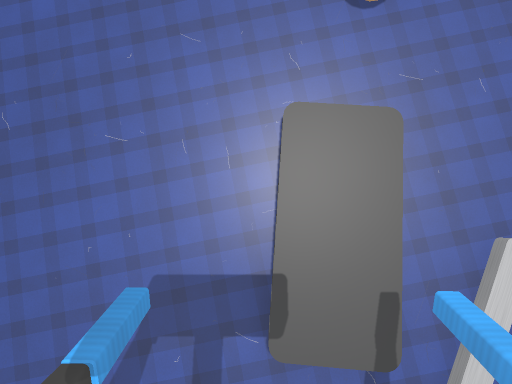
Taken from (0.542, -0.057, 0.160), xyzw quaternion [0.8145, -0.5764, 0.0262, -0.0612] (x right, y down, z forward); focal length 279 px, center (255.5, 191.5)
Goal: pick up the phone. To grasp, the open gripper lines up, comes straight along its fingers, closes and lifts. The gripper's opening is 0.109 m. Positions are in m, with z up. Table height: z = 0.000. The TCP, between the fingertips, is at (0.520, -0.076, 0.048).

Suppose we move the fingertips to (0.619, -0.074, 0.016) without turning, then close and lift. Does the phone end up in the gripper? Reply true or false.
false
